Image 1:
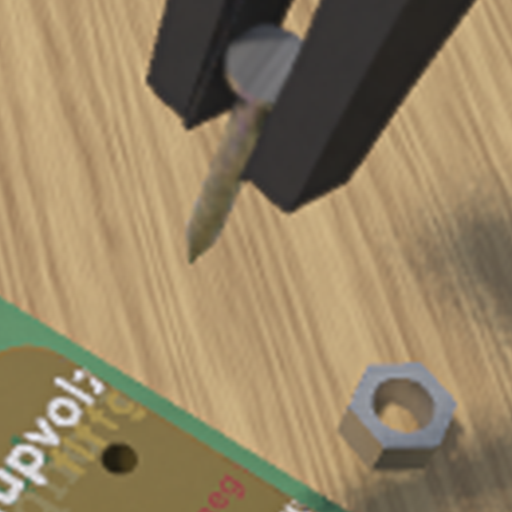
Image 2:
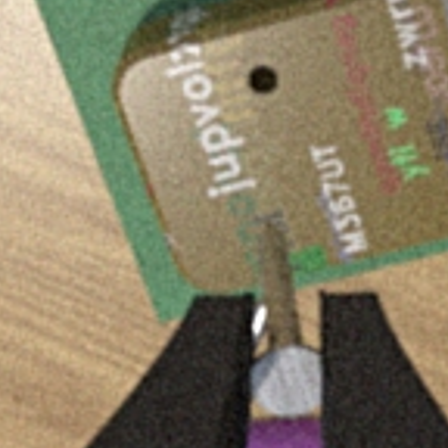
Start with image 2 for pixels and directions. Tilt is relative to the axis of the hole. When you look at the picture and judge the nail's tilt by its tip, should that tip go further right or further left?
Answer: The tip should go further right.
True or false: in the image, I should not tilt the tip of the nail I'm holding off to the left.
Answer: True
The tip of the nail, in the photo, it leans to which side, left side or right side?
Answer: left
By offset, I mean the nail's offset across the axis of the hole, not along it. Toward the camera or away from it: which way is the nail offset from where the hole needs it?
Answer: Toward
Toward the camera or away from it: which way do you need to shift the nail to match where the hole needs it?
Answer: Away
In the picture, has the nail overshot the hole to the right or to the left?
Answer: It has overshot to the right.
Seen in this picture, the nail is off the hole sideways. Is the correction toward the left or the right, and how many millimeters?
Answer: Toward the left, 2.2 mm
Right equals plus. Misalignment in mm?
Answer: 2.2 mm
